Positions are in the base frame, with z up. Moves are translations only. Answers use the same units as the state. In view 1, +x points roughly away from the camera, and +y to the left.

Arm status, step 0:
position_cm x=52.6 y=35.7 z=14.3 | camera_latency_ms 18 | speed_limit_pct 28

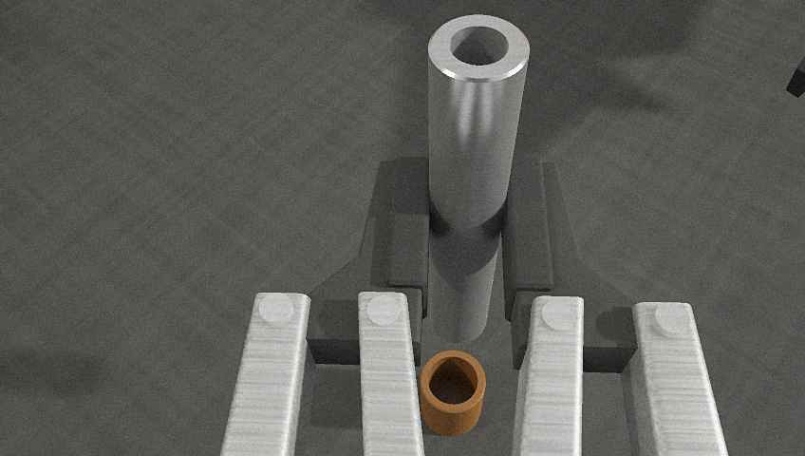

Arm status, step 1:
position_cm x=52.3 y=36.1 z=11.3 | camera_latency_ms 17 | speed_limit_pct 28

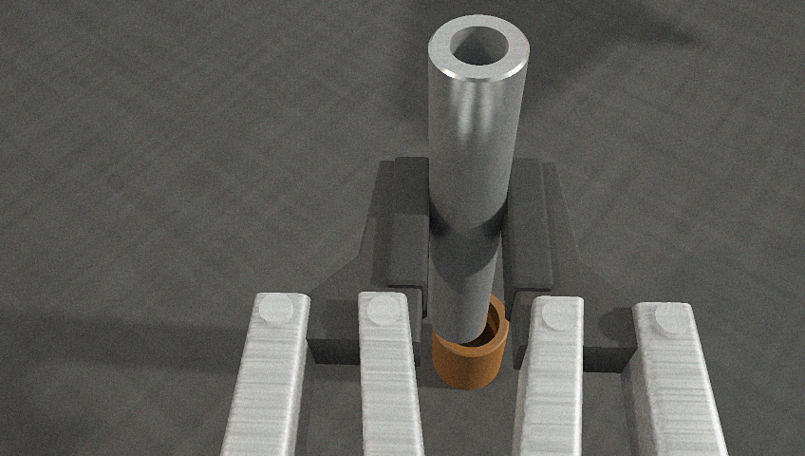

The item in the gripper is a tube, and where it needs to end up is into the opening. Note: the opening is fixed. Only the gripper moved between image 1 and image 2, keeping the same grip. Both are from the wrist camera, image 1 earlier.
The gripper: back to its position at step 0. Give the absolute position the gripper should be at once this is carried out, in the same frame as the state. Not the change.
x=52.6 y=35.7 z=14.3
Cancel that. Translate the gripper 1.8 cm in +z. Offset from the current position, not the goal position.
x=0.0 y=0.0 z=1.8
